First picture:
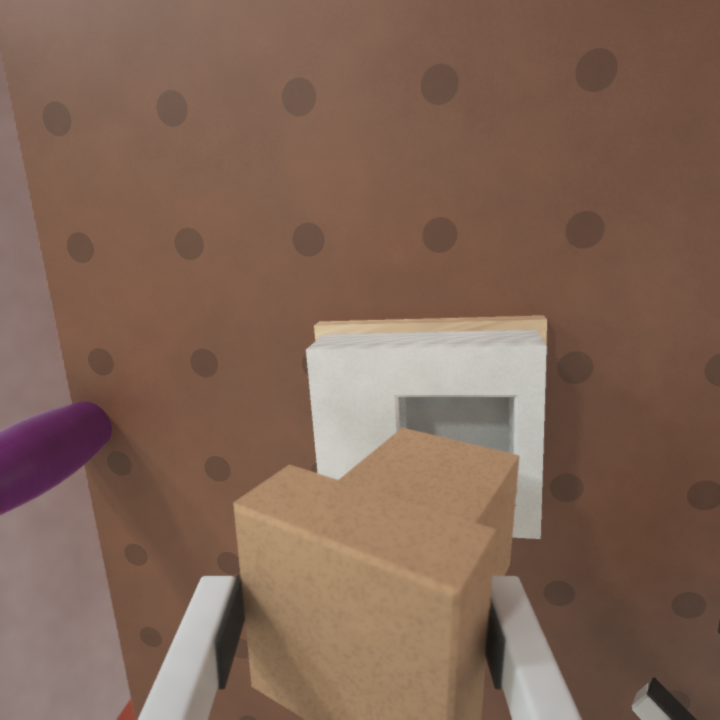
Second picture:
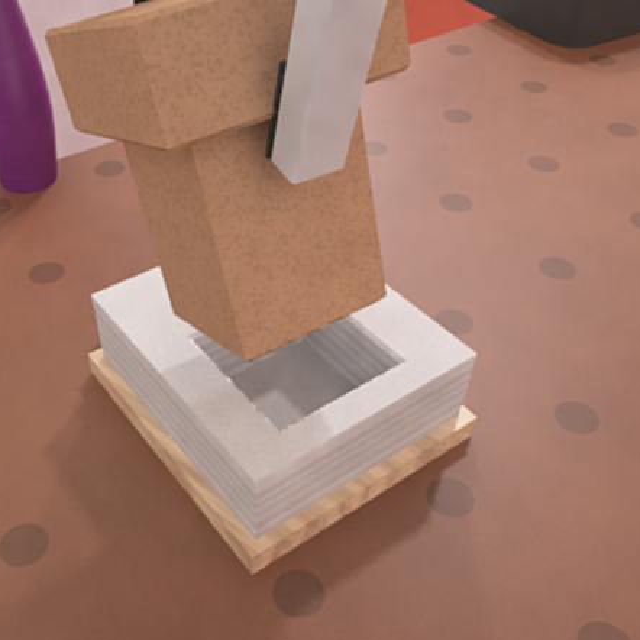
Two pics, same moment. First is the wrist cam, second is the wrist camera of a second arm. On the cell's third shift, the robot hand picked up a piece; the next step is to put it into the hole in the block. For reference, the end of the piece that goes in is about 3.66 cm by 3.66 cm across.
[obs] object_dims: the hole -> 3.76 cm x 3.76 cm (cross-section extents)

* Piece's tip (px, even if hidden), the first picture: (456, 492)
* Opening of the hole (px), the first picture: (456, 450)
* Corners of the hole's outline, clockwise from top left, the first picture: (397, 397), (515, 398), (513, 503), (402, 498)
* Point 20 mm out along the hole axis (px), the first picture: (455, 480)
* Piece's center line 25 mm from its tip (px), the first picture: (421, 536)
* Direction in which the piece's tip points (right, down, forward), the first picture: [0.52, -0.27, 0.81]
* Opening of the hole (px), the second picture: (294, 348)
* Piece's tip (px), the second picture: (276, 310)
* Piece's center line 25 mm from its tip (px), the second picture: (253, 206)
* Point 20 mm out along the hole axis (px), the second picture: (297, 286)
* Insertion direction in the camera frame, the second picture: [0.01, 0.68, 0.73]
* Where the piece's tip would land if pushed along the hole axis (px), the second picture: (274, 359)
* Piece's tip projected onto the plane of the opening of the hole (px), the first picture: (456, 468)

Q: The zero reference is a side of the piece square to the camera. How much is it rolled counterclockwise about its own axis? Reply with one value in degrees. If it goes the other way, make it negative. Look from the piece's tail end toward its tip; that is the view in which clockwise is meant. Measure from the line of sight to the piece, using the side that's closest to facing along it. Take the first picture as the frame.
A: 29

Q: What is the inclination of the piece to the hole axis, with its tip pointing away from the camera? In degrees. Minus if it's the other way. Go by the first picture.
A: -1

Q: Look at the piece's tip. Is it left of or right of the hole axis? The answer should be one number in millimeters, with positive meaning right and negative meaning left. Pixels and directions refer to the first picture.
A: 0

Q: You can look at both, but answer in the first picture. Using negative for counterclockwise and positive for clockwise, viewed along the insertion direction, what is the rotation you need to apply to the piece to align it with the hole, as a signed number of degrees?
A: -4°

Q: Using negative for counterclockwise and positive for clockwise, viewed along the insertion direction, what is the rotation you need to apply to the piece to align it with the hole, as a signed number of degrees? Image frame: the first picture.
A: -4°

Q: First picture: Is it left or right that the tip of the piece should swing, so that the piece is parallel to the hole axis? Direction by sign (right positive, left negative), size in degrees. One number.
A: -21

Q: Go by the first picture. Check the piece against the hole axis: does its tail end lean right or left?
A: Left

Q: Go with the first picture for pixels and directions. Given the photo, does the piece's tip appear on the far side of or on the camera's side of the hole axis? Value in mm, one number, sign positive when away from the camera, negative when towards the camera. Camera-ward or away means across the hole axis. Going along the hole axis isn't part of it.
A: 6

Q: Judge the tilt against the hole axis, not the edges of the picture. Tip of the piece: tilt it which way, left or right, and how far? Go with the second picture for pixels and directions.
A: 13° to the left

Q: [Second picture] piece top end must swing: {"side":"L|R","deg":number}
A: {"side":"R","deg":13}
